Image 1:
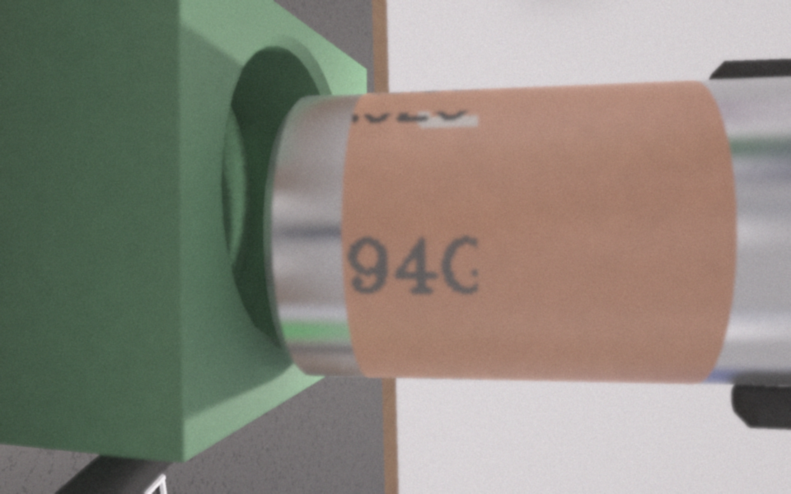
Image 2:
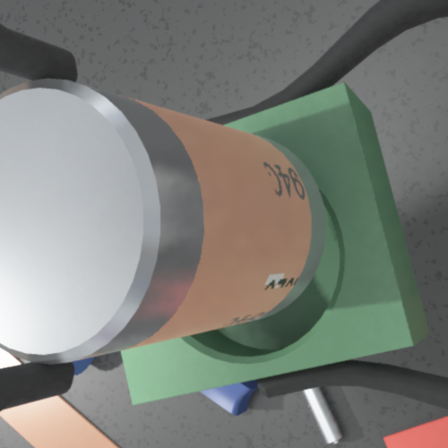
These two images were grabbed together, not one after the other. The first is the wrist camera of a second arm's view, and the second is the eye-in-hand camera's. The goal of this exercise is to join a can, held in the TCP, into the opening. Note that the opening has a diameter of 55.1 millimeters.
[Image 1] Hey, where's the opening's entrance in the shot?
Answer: (298, 194)

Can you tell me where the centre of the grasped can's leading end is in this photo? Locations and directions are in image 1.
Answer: (306, 236)

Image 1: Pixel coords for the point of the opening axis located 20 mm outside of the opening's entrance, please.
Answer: (399, 193)

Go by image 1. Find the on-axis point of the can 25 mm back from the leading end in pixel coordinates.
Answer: (439, 235)

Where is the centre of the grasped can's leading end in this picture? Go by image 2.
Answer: (240, 228)

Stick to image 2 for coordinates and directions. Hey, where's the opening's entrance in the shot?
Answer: (241, 259)

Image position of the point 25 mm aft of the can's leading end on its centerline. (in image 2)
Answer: (196, 227)

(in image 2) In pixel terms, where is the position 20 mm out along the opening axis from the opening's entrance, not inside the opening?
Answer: (214, 257)

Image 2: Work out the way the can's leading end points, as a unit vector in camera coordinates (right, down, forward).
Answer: [0.48, -0.03, 0.88]

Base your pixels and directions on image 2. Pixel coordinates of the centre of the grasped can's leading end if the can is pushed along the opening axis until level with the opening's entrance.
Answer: (243, 229)

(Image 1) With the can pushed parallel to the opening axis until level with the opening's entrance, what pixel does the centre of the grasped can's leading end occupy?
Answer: (292, 236)

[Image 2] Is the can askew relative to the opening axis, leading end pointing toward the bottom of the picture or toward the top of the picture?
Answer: up

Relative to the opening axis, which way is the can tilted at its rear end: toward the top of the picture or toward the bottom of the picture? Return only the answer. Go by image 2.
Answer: down

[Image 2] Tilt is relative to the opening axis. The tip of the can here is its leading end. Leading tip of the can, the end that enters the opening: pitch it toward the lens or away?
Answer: Away

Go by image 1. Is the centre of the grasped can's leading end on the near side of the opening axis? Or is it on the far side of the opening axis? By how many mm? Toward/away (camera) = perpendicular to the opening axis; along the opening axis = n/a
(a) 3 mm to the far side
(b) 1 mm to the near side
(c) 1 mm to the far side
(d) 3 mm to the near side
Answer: d

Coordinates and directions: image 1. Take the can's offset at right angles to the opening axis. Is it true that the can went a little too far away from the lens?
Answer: No
